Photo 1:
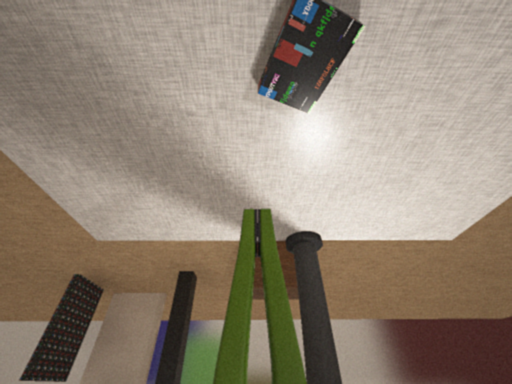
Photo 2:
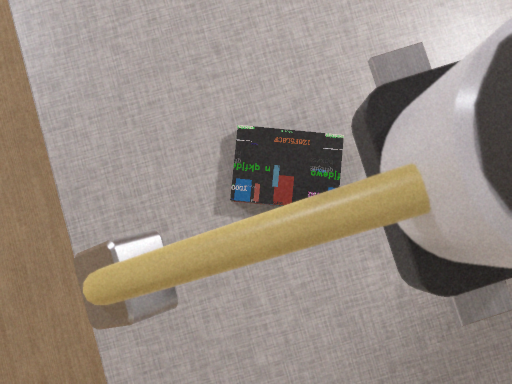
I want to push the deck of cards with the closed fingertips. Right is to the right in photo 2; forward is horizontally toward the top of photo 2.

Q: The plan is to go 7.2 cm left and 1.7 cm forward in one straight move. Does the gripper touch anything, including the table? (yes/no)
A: no
